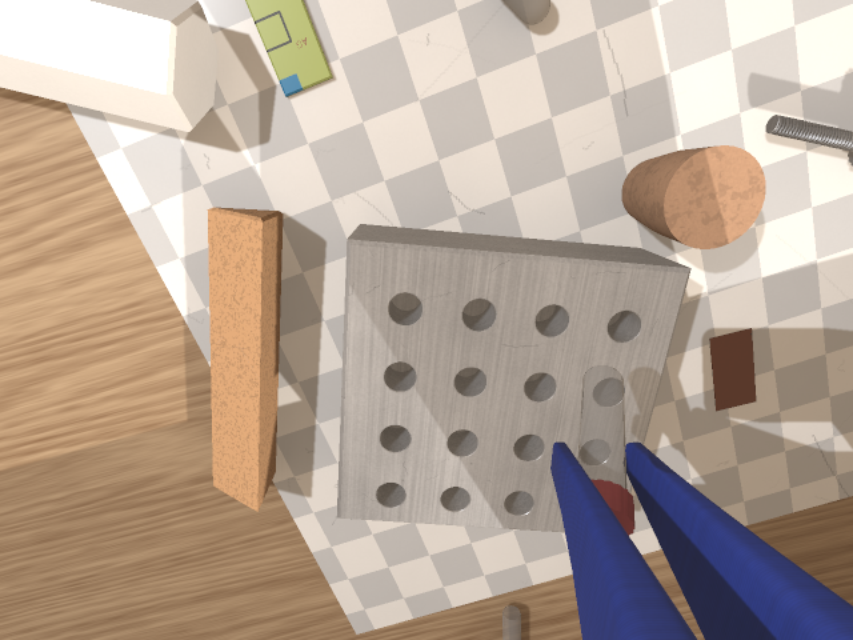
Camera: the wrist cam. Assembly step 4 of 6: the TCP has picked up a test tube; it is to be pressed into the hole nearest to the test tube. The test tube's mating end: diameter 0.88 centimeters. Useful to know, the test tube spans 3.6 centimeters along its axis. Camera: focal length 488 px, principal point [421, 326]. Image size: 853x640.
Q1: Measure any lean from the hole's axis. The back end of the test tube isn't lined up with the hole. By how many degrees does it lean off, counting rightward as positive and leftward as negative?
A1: -17°

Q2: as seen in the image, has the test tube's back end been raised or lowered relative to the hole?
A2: it's been lowered.
